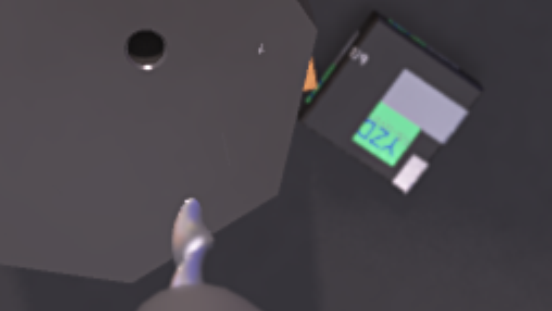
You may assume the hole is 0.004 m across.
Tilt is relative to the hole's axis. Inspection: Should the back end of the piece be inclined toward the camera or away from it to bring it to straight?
The back end should be inclined 2° toward the camera.

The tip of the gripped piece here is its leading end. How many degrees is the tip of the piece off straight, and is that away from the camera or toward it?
2°, toward the camera

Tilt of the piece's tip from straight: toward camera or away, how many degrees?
Toward, 2°

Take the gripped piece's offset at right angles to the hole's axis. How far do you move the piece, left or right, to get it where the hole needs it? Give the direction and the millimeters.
4.5 mm left

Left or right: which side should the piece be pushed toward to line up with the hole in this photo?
left

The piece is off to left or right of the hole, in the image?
Right

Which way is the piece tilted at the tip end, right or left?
Right

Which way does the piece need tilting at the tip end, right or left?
Left

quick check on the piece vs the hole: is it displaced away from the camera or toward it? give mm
away from the camera, 4.0 mm
